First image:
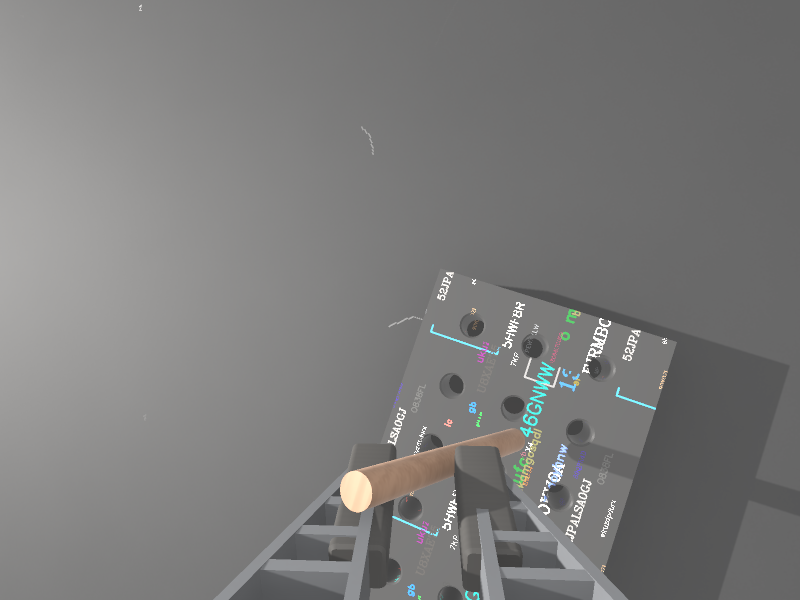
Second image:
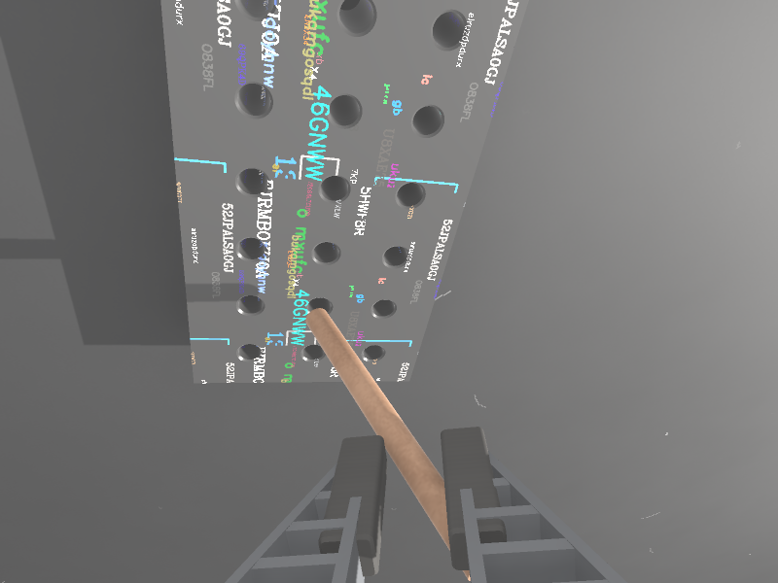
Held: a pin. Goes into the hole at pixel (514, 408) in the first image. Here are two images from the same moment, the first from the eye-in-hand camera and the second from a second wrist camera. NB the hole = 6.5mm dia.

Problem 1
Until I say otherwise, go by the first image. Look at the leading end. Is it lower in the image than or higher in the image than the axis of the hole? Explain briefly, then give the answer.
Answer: Leading end at (514, 439), hole at (514, 408)
Gap along the axis ≈ 11.4 mm
Pushed straight in, it lands at (513, 434)
Its miss has a component of 25.6 px toward the bottom of the picture
Scale that way ≈ 3.65 px/mm
Offset = 25.6 / 3.65 = 7.0 mm
Answer: Lower
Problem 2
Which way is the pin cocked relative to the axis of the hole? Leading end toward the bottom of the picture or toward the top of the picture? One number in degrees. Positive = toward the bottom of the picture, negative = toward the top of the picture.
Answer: 1
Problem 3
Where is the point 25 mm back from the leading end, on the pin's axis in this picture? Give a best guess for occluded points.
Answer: (475, 452)
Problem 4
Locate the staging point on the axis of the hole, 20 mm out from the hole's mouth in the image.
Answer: (514, 415)
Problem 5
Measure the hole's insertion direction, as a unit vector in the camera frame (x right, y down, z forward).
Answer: [0.21, 0.12, 0.97]
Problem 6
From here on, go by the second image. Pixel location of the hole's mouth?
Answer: (319, 307)
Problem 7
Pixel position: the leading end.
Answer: (316, 317)
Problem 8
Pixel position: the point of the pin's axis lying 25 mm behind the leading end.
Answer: (360, 383)
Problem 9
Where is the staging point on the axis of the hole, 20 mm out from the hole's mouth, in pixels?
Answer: (324, 361)
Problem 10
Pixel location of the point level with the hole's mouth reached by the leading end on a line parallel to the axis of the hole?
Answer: (314, 288)
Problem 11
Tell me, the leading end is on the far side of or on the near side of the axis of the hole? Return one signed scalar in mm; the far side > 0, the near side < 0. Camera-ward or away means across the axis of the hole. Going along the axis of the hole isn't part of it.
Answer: -7.0
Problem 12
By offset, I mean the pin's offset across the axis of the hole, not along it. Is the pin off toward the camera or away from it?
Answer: toward
